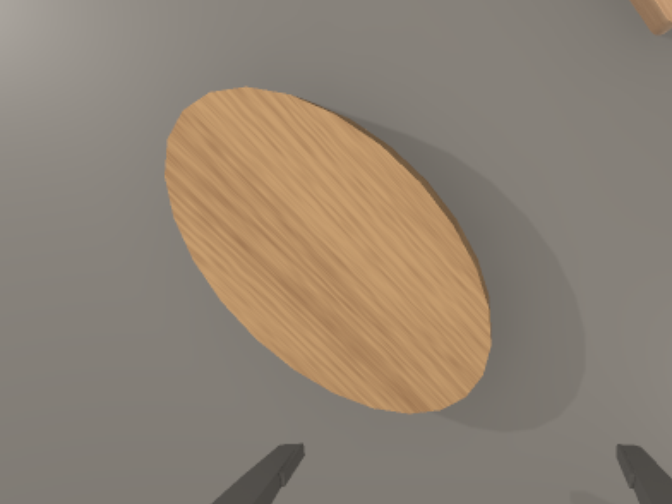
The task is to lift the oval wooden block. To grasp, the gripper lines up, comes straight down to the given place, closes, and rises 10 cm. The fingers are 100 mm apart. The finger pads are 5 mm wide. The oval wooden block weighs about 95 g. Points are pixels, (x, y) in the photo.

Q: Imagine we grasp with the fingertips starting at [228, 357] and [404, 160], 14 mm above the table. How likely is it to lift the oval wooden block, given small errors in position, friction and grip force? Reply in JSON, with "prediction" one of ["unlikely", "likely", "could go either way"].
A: {"prediction": "could go either way"}
